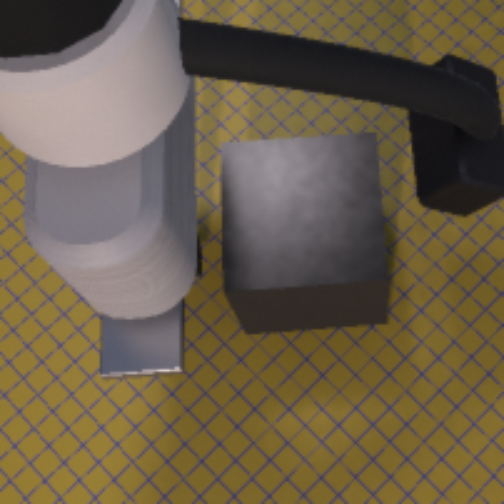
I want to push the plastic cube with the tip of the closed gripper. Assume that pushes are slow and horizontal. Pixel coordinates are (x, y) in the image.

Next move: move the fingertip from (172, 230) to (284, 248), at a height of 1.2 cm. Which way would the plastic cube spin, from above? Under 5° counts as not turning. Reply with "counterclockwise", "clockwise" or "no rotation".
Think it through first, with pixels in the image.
In the image, it goes mostly right.
The center of mass is at (308, 237). Projected to the push's height, it's at (311, 252).
The push's line passes through the center of mass.
Pushing right, through the center of mass, slides it with almost no turn.
Answer: no rotation
